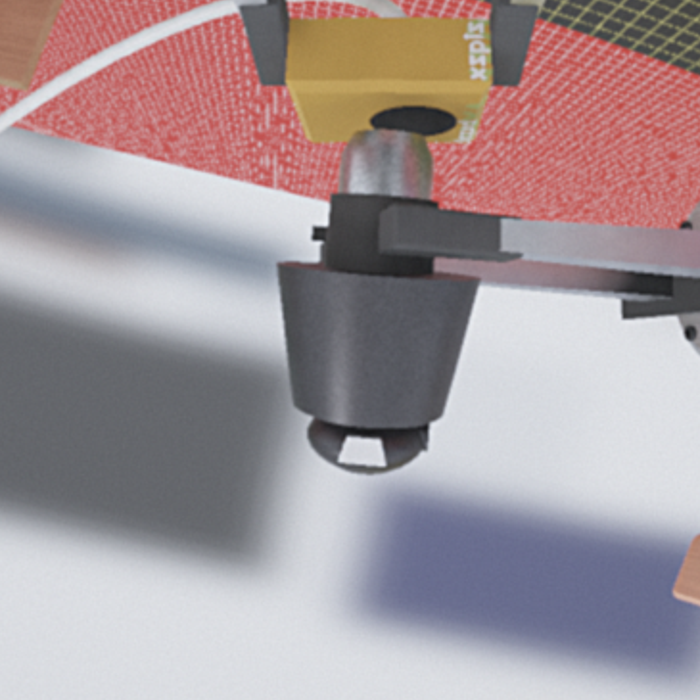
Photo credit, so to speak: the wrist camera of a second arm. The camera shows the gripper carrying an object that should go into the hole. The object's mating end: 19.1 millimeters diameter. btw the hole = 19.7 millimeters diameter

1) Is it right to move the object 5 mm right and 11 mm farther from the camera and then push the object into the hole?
Not yet. Tilt the object's tail end 4.4° right and 11.8° closer to the camera, pivoting on its tip. Then make that move, and slide it straight in.
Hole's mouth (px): (413, 122)
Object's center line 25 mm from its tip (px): (379, 259)
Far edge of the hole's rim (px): (412, 137)
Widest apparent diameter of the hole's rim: 88 px
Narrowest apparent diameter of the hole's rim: 32 px
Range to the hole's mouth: 15.2 cm
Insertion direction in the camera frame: [0.00, -0.97, 0.23]
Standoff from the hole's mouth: 7 mm
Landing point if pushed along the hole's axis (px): (389, 102)
